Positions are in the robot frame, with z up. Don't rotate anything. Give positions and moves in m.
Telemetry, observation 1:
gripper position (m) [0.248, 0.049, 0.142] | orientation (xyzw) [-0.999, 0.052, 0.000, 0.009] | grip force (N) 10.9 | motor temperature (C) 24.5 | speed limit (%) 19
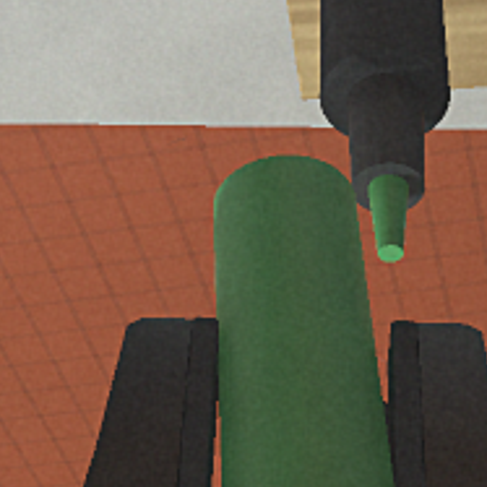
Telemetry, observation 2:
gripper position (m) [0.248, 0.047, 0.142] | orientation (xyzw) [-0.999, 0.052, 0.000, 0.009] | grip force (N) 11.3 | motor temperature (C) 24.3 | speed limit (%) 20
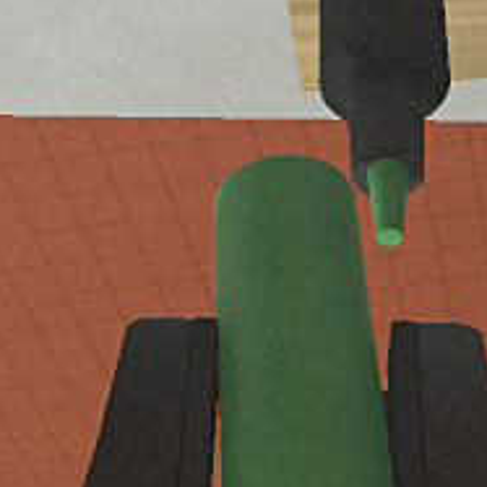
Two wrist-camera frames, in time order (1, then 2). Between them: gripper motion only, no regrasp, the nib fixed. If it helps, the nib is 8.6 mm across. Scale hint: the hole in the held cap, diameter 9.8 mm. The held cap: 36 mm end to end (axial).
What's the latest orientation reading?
[-0.999, 0.052, 0.000, 0.009]
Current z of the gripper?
0.142 m
